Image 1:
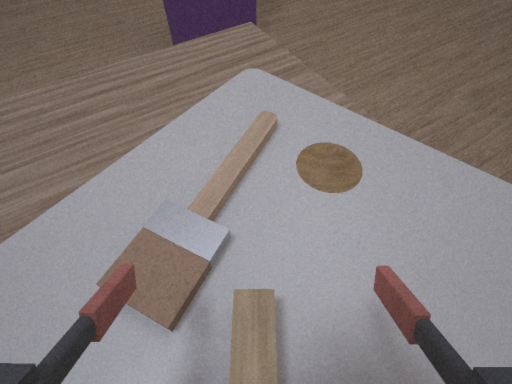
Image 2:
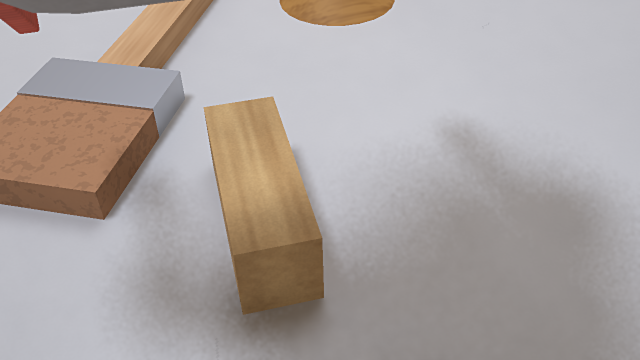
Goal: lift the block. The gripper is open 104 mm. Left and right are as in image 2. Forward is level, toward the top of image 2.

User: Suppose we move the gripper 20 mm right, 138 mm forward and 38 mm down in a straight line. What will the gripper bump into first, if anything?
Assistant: Nothing
